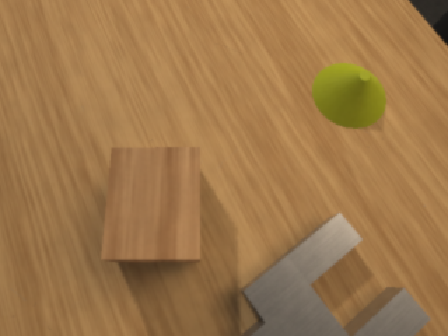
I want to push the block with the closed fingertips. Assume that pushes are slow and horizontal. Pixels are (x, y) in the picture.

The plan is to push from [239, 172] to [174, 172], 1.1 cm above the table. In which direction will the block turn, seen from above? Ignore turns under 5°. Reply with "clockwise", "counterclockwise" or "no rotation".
counterclockwise
